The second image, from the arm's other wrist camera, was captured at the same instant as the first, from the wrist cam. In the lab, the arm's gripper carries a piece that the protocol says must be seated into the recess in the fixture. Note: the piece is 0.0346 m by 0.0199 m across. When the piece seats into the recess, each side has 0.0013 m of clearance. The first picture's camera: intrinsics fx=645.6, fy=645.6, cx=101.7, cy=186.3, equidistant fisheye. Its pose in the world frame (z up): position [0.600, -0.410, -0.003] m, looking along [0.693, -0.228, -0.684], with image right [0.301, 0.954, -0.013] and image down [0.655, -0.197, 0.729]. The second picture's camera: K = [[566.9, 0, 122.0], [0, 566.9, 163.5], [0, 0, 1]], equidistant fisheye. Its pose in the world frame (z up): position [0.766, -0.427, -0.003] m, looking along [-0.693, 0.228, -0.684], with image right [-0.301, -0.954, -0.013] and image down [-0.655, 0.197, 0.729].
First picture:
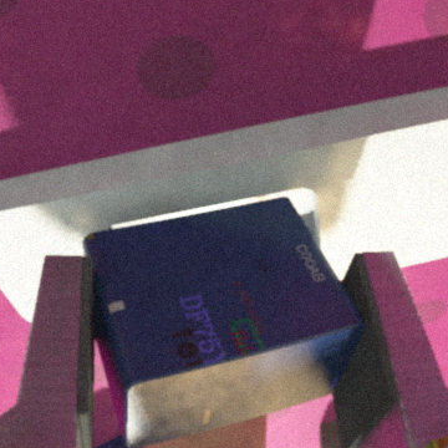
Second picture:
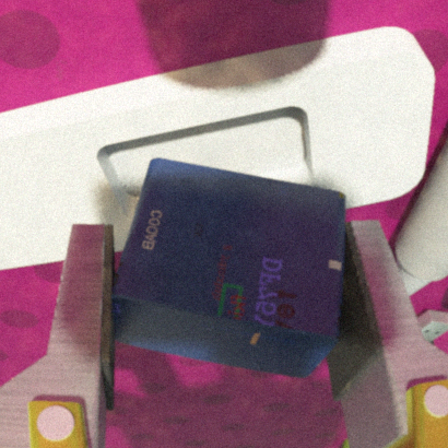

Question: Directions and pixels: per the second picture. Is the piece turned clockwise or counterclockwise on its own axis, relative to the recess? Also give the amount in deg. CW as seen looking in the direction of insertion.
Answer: Clockwise, 17°
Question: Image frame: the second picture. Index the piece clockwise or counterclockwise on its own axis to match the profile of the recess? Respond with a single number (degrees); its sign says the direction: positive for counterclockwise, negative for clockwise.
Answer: 17
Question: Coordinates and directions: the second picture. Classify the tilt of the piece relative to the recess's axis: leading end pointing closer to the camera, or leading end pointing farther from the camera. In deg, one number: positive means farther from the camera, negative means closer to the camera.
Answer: -2
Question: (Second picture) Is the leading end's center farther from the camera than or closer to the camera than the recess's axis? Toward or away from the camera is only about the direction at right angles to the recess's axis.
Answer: Farther
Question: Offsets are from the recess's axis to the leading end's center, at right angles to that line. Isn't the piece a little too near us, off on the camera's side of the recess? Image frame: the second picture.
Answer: No
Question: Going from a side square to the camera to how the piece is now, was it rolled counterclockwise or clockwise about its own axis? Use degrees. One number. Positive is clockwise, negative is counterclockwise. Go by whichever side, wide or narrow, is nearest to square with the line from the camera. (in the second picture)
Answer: 3
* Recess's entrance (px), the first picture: (216,248)
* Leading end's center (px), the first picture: (187,255)
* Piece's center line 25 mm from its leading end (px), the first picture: (241,381)
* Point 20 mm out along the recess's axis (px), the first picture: (227,348)
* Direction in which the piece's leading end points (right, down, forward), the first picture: [-0.23, -0.65, 0.73]
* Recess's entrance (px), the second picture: (210,169)
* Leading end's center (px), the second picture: (241,206)
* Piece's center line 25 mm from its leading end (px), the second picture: (219,333)
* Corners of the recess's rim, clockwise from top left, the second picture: (91,148), (306,102), (314,188), (129,223)
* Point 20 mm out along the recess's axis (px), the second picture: (220,262)
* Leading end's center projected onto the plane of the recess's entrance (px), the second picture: (238,185)
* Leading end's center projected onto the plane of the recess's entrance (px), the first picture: (185,232)
